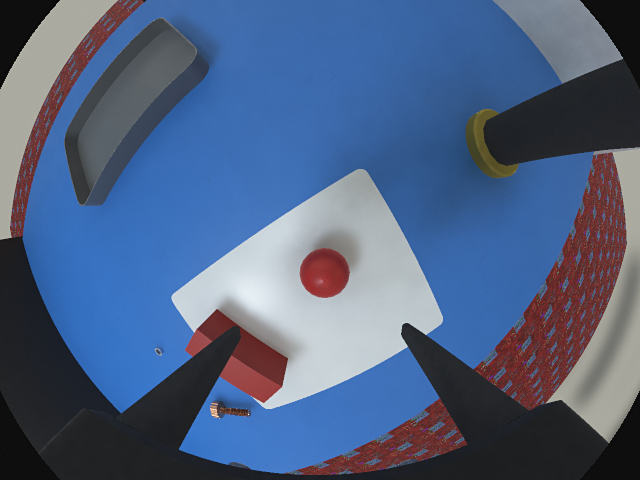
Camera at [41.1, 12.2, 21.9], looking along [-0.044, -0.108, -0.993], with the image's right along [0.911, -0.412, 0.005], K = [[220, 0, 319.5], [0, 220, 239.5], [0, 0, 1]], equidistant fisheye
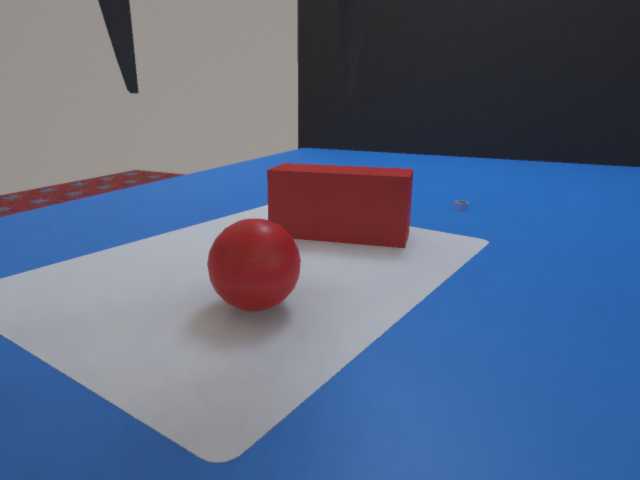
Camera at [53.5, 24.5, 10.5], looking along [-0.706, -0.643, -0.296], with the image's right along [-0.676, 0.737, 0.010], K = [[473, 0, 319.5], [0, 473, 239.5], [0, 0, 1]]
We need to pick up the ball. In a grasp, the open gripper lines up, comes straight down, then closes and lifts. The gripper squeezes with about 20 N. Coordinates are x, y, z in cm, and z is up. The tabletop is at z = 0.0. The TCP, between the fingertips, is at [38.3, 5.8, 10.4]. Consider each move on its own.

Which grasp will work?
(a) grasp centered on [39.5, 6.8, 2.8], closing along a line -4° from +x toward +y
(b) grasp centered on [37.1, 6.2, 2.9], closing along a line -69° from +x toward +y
(a)

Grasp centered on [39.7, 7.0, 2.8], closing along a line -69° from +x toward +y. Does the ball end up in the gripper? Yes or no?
Yes

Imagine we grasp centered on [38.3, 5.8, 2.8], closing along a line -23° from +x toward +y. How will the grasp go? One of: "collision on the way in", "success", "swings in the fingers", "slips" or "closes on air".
slips

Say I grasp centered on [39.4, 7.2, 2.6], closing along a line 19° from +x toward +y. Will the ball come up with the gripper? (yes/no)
yes

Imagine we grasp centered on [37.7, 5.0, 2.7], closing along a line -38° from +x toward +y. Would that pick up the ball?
No.

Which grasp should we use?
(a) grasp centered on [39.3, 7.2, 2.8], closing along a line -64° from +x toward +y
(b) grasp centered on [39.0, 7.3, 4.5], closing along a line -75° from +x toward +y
(a)
